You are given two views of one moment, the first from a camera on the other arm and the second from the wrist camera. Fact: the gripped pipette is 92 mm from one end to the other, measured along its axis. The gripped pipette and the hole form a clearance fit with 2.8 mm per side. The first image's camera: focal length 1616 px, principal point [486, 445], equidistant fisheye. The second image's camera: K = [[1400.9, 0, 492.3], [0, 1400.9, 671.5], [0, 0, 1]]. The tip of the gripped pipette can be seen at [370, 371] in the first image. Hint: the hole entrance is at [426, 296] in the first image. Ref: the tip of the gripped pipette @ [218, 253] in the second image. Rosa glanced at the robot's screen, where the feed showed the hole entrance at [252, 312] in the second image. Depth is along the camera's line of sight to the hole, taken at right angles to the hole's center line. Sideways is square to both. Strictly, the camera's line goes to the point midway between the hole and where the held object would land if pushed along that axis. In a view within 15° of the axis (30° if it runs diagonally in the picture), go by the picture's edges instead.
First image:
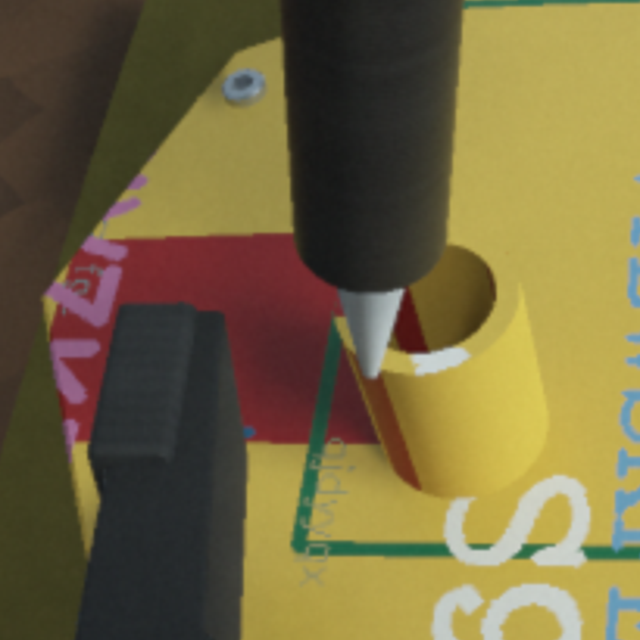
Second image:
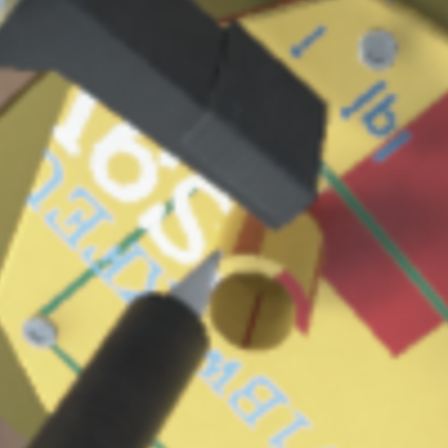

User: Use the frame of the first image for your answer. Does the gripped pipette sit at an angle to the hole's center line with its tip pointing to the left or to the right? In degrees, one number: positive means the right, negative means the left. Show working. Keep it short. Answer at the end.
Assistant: Tip at [370, 371]
30 mm back along its center line: [370, 149]
If it were straight, that would be at [286, 134]
The difference has a component of 76.2 px to the right
At about 14.01 px/mm, that's 76.2 / 14.01 = 5.4 mm
Its tail end leans asin(5.4 / 30) = 10° that way, so its tip points to the left
Final answer: -10
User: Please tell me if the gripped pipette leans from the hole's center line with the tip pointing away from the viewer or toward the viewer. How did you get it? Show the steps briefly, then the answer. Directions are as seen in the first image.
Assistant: Tip at [370, 371]
30 mm back along its center line: [370, 149]
If it were straight, that would be at [286, 134]
The difference has a component of 33.7 px toward the viewer
At about 9.69 px/mm, that's 33.7 / 9.69 = 3.5 mm
Its tail end leans asin(3.5 / 30) = 7° that way, so its tip points away from the viewer
Final answer: away
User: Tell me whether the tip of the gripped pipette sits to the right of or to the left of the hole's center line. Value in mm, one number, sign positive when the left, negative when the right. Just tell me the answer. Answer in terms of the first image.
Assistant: 6.8
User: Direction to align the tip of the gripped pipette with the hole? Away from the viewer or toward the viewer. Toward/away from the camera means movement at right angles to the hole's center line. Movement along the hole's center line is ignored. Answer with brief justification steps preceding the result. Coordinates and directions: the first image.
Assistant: The first image: tip at [370, 371], hole at [426, 296]
The second image: tip at [218, 253], hole at [252, 312]
Let g be the gap along the axis, d the offset away from the first image's camera, and s the offset to the right in the first image
s ≈ -6.8 mm
In the first image it looks -4.8 mm out along the axis: 0.63 g + 0.77 d + 0.03 s = -4.8
In the second image it looks -6.6 mm across the axis (right is positive): 0.98 d - 0.18 s = -6.6
Solving: g = 2.5 mm, d = -8.0 mm
Final answer: away
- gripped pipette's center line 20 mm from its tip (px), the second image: [167, 330]
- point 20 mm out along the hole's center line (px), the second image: [232, 379]
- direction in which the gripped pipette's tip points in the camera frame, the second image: [0.19, -0.70, 0.68]
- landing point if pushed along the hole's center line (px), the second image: [220, 246]
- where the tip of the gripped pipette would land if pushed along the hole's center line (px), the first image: [375, 386]
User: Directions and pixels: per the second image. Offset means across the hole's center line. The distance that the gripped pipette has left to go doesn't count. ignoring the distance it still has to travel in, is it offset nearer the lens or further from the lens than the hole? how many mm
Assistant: nearer the lens, 7.8 mm
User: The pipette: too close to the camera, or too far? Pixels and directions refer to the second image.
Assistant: Too close
